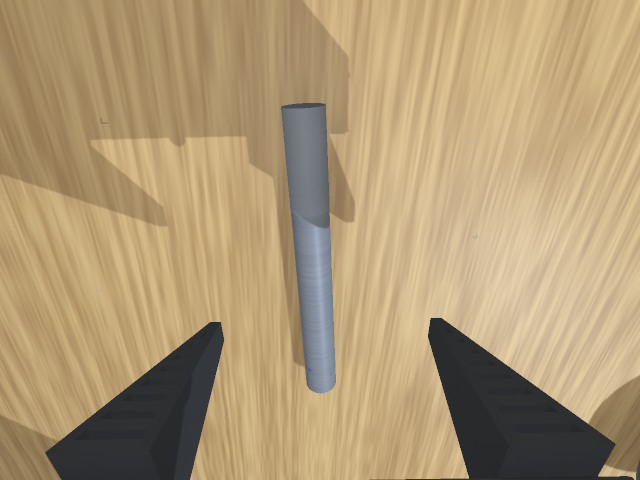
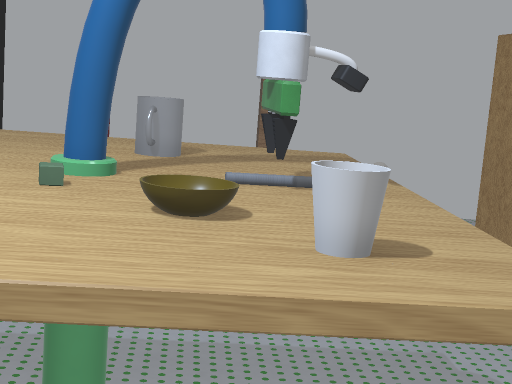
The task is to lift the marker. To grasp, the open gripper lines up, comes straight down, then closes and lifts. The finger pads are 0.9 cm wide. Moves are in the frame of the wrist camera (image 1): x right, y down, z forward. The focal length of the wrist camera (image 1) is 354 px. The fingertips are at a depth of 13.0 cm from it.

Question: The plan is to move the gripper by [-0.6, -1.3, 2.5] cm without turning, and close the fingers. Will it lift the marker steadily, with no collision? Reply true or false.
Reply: false
